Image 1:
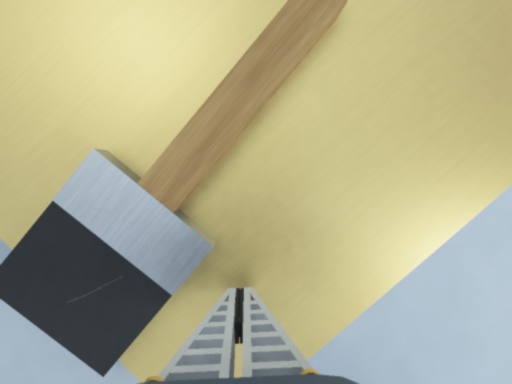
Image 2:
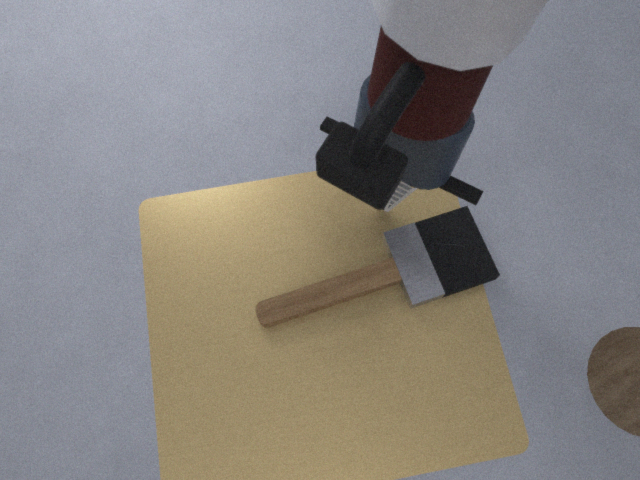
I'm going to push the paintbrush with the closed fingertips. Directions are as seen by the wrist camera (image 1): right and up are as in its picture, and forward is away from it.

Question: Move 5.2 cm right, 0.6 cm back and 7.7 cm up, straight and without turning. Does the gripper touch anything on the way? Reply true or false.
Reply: false

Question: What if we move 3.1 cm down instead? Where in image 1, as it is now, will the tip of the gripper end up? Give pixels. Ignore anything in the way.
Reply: (240, 370)
